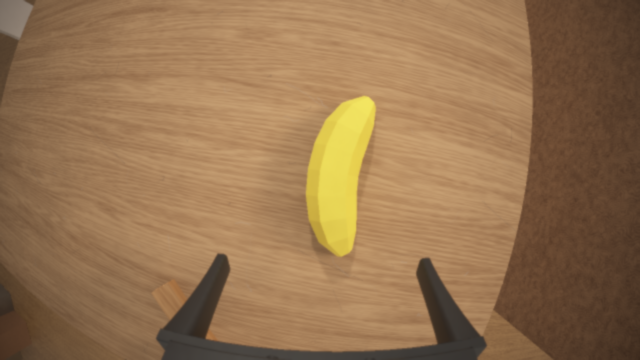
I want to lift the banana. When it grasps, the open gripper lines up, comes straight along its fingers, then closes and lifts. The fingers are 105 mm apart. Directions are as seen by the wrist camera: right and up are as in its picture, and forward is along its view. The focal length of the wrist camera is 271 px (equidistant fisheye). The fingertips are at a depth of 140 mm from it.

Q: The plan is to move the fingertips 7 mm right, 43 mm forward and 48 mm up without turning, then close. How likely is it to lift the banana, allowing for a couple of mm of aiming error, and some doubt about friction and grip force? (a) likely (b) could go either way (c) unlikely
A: b
